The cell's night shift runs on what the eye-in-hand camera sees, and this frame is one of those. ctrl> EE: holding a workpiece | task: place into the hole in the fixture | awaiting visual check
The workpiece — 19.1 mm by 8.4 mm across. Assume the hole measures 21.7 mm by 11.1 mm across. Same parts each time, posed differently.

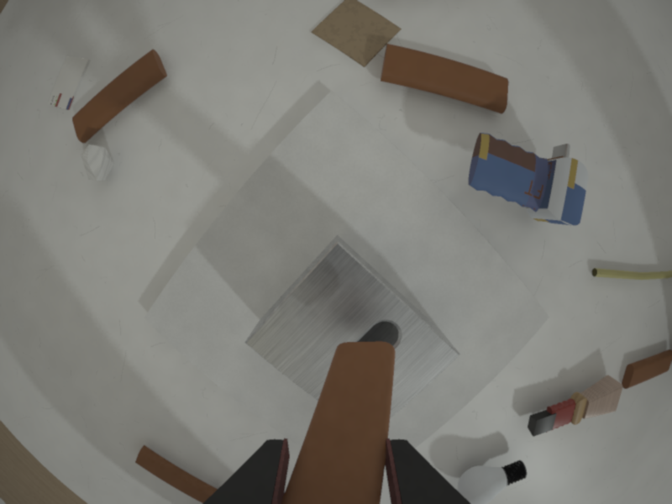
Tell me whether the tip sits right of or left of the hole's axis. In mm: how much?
left, 3.3 mm
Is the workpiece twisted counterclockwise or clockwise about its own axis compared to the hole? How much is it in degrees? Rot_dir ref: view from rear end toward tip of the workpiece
clockwise, 41 degrees
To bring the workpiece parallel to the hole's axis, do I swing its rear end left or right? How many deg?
right, 14 degrees
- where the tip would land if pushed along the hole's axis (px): (361, 335)

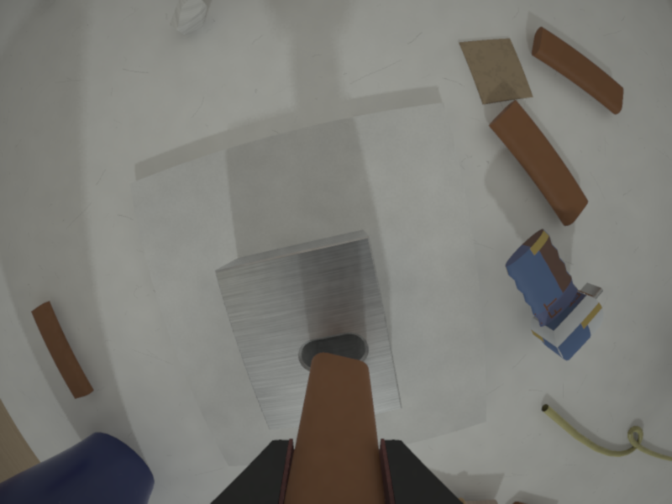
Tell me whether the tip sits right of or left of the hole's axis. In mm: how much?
right, 2.4 mm
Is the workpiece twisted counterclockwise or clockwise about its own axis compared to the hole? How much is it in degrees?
clockwise, 27 degrees
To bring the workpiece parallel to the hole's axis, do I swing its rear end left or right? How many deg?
right, 1 degree
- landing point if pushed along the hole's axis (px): (340, 362)

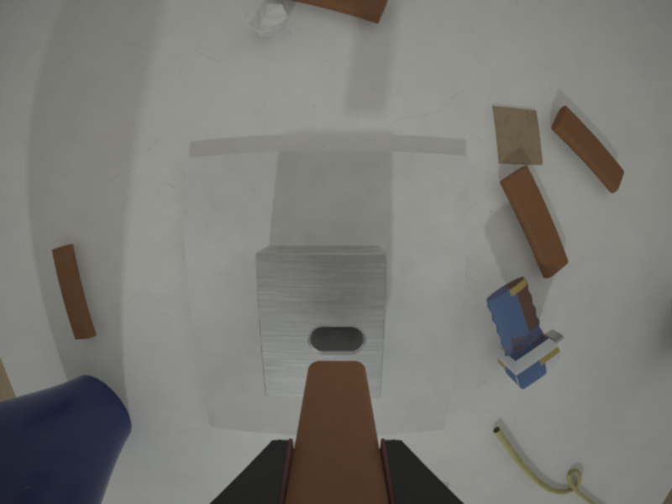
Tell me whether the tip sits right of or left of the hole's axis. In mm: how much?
0.0 mm
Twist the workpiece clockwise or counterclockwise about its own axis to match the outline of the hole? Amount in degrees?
0 degrees
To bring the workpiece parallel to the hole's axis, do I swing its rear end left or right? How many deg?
0 degrees
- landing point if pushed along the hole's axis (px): (336, 340)
